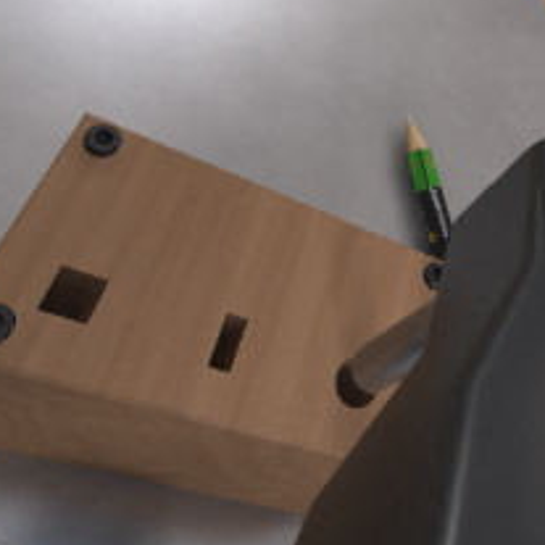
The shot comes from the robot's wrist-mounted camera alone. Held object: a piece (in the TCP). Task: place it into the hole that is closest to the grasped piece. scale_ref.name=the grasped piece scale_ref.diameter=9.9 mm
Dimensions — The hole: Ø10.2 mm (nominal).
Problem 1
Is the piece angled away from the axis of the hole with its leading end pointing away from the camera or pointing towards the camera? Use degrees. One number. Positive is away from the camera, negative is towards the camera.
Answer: 2
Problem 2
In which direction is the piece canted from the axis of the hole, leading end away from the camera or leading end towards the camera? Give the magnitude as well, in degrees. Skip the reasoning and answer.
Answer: 2 degrees away
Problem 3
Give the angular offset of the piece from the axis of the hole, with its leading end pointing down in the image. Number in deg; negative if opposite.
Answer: 2
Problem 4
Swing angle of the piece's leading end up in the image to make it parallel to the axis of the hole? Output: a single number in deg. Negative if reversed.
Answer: 2
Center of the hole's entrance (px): (357, 382)
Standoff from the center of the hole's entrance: 4.6 mm
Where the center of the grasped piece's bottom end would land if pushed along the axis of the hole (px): (360, 375)
